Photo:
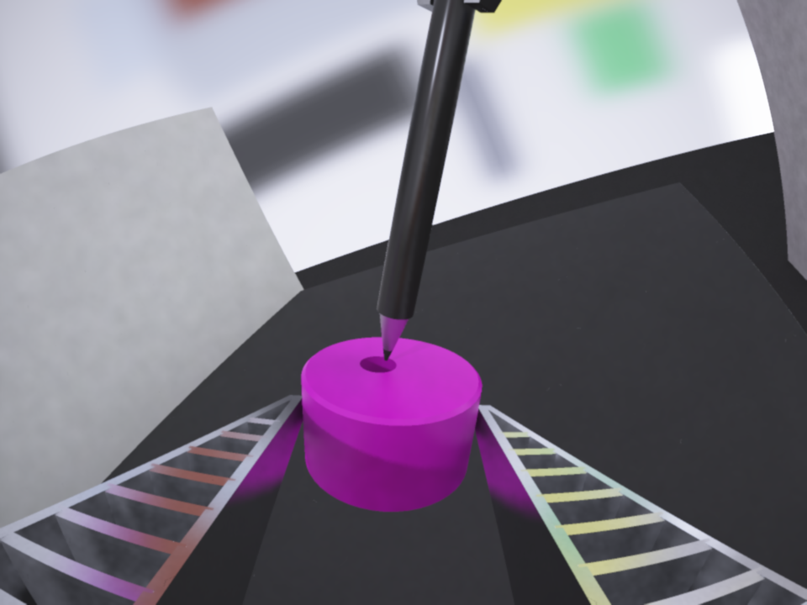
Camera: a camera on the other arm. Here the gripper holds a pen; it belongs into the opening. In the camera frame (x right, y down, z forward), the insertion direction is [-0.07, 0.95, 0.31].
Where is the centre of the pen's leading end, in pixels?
(385, 359)
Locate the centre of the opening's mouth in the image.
(378, 364)
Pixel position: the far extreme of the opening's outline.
(378, 356)
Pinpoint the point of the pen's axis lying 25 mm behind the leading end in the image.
(401, 279)
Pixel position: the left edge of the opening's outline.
(359, 363)
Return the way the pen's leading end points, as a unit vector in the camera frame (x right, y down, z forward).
[-0.18, 0.90, 0.39]
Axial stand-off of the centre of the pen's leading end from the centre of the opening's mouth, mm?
0.9 mm
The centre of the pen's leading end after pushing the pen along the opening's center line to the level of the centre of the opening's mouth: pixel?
(385, 362)
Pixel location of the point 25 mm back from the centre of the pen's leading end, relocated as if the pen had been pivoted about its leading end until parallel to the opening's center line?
(391, 275)
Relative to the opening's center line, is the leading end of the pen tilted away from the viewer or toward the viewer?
Away
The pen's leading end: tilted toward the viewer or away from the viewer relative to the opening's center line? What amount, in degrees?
6 degrees away
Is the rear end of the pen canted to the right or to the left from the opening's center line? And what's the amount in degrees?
6 degrees right
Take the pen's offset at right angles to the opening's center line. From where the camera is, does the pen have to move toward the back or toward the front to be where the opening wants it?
front
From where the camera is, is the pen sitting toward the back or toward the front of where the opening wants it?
back
